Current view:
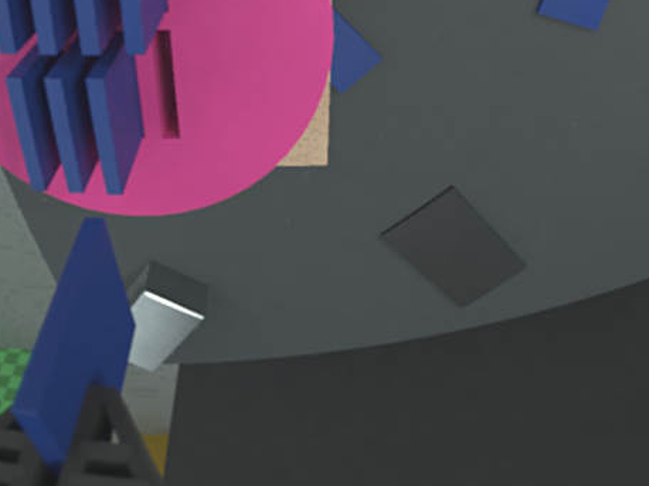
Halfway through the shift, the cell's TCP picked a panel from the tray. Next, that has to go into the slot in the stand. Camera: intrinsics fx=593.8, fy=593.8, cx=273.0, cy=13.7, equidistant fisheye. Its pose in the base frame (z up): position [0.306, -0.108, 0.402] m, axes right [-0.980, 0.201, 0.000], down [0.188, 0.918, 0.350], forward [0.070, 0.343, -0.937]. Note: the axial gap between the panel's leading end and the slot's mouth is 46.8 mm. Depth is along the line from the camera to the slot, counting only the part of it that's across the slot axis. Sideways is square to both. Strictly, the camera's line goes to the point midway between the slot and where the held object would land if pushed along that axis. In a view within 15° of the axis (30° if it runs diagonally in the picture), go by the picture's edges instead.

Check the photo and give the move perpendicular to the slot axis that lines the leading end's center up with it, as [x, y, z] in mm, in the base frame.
[-6.9, -13.5, 0.0]
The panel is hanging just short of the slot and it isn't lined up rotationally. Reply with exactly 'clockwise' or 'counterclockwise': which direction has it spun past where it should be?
counterclockwise
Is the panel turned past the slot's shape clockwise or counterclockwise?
counterclockwise
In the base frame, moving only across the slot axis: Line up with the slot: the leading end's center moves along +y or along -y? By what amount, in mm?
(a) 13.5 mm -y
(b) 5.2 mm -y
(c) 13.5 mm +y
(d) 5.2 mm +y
a
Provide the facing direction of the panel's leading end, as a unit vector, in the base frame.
[0.01, 0.02, -1.00]
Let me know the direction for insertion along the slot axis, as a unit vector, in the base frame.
[0.00, 0.00, -1.00]
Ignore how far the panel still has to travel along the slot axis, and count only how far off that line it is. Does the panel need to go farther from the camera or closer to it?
Closer to the camera, by 15.0 mm.
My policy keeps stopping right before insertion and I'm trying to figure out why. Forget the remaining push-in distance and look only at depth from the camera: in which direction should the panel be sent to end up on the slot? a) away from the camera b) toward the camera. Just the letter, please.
b
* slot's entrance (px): (165, 86)
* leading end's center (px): (111, 275)
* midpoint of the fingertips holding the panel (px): (81, 390)
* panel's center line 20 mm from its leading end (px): (87, 359)
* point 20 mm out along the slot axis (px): (149, 132)
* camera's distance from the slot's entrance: 13.9 cm
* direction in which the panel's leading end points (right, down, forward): [-0.01, -0.33, 0.94]
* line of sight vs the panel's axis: 47°
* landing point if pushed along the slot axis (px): (154, 139)
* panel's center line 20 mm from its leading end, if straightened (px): (86, 361)
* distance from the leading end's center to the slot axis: 15.1 mm
